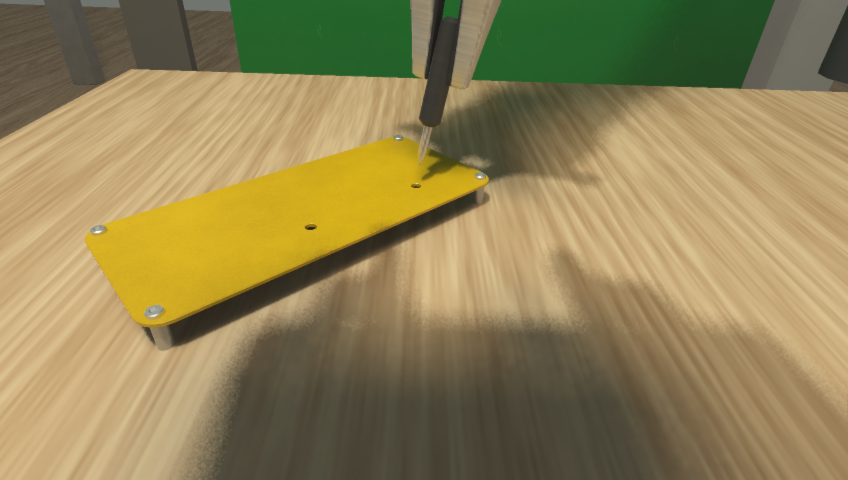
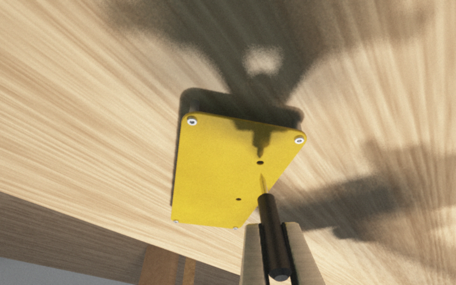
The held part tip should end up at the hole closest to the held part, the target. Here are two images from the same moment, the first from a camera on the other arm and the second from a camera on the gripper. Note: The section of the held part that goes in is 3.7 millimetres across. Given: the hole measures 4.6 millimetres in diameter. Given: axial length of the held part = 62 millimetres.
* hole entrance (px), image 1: (416, 185)
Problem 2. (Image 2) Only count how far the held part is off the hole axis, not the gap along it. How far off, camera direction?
2 mm too close to the camera.
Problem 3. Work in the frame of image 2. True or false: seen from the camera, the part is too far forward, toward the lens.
True
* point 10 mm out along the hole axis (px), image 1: (416, 165)
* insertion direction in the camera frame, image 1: [-0.03, 0.83, 0.55]
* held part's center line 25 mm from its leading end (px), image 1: (432, 110)
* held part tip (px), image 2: (261, 173)
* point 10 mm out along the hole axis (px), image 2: (260, 176)
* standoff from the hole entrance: 9 mm
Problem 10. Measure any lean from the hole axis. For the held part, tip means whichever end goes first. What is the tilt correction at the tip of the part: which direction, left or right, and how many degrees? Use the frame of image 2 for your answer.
Right, 5°
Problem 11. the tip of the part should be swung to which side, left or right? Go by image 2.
right
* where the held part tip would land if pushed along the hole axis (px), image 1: (418, 184)
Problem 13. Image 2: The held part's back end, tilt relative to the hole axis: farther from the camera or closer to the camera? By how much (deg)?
15° closer
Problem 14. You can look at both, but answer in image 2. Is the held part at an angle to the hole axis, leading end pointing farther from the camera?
yes
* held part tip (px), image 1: (418, 166)
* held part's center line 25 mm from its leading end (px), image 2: (267, 206)
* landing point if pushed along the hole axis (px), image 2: (260, 161)
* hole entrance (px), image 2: (260, 163)
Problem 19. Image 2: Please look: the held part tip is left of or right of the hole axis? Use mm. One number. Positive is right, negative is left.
0
